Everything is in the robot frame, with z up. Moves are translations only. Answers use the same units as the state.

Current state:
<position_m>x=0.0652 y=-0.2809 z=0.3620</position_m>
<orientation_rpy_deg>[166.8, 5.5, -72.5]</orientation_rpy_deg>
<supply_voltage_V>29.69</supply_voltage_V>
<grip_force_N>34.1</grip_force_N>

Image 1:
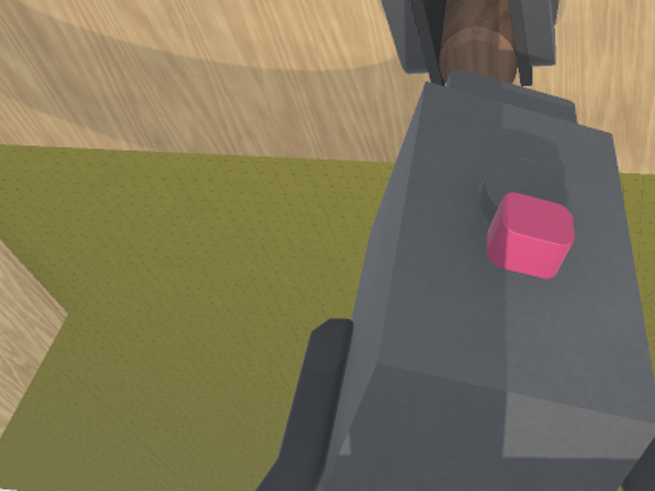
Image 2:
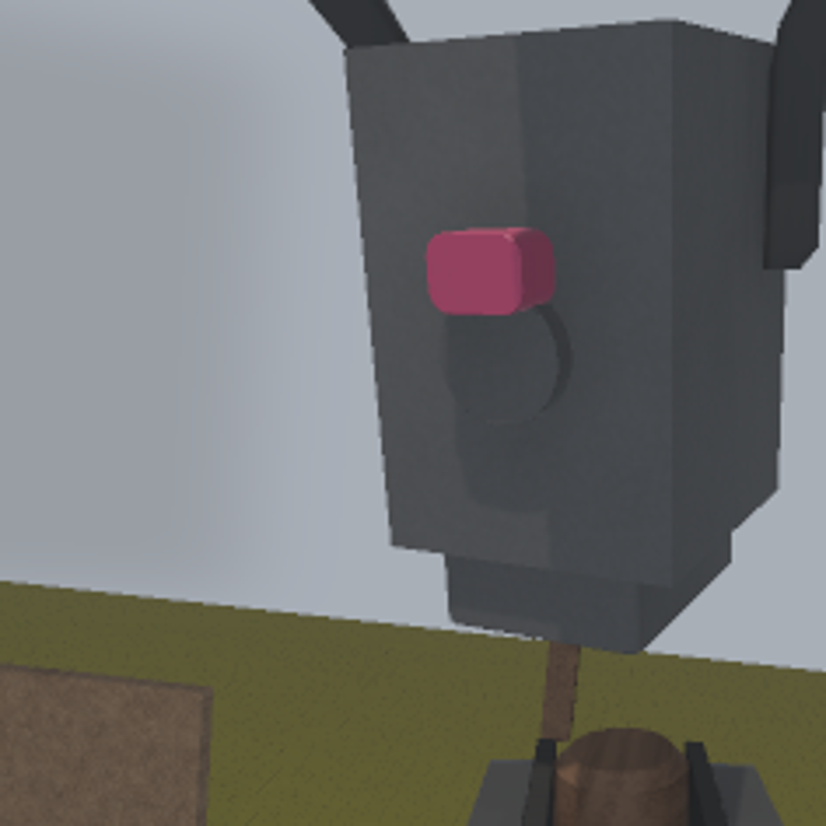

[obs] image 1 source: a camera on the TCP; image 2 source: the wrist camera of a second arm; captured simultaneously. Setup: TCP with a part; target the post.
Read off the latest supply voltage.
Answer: 29.69 V
